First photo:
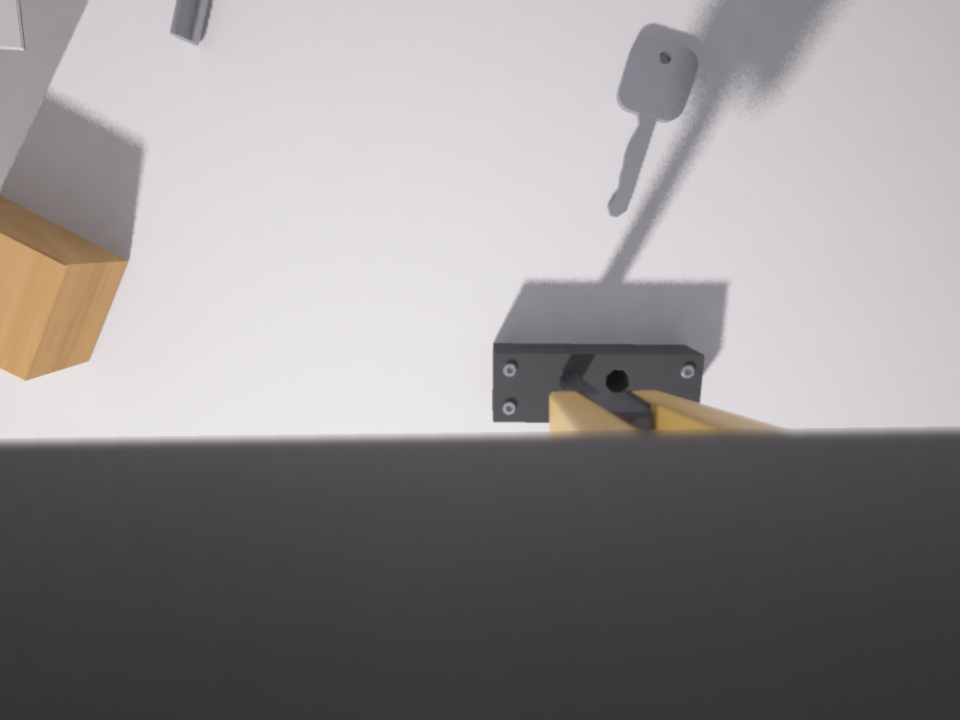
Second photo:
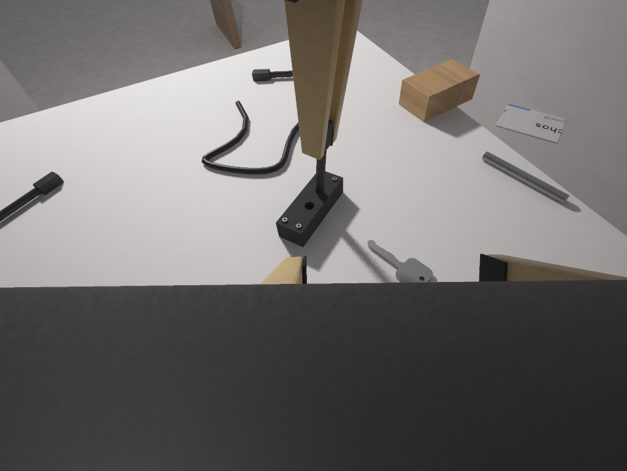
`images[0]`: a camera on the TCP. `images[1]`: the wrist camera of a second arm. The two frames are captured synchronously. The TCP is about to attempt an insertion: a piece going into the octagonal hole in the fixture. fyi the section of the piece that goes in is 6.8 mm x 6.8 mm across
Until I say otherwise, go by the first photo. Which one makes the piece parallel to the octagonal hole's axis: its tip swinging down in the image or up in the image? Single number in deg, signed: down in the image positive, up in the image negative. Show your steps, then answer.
Tip at (569, 381)
10 mm back along its center line: (574, 386)
If it were straight, that would be at (574, 389)
The difference has a component of 3.0 px up in the image
At about 3.04 px/mm, that's 3.0 / 3.04 = 1.0 mm
Its rear end leans asin(1.0 / 10) = 6° that way, so its tip points down in the image
=> -6
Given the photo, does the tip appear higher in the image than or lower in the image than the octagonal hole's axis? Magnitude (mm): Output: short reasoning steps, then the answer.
Tip at (569, 381), octagonal hole at (617, 381)
Gap along the axis ≈ 1.8 mm
Pushed straight in, it lands at (568, 380)
Its miss has a component of 0.9 px up in the image
Scale that way ≈ 2.86 px/mm
Offset = 0.9 / 2.86 = 0.3 mm
=> 0.3 mm higher
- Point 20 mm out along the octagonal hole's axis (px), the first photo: (633, 397)
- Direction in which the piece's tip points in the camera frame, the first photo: [0.00, -0.12, 0.99]
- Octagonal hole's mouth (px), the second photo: (309, 205)
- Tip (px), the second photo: (319, 191)
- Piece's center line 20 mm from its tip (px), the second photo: (320, 175)
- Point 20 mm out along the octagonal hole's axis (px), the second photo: (307, 188)
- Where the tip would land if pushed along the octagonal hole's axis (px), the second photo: (319, 192)
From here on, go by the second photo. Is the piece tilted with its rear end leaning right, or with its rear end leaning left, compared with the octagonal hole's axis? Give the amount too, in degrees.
4° right
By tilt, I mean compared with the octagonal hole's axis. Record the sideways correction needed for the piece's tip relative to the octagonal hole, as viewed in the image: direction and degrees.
Right, 4°
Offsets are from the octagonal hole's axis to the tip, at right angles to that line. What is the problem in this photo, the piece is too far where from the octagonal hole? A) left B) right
B
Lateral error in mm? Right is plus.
9.6 mm
